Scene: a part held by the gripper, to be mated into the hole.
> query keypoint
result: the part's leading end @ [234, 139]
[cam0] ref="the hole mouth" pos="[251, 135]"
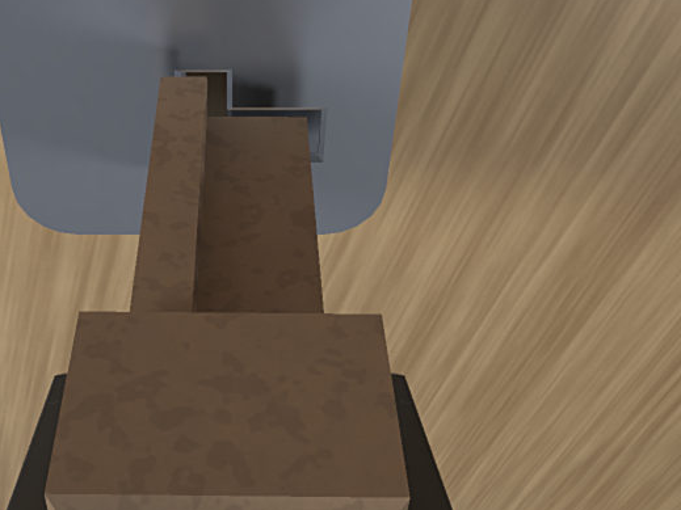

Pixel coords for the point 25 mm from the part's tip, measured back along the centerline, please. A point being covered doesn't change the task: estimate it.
[233, 229]

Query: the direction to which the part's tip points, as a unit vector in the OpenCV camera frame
[0.01, -0.67, 0.75]

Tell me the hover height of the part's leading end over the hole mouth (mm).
7.5 mm

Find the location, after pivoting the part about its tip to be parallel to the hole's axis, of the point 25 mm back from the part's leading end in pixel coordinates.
[235, 230]

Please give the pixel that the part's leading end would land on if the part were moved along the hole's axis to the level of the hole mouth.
[234, 116]

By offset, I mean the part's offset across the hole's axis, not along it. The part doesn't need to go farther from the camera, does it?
Yes, it does.

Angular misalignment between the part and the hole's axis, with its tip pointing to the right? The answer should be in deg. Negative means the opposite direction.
+1

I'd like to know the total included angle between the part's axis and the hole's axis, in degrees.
1 deg
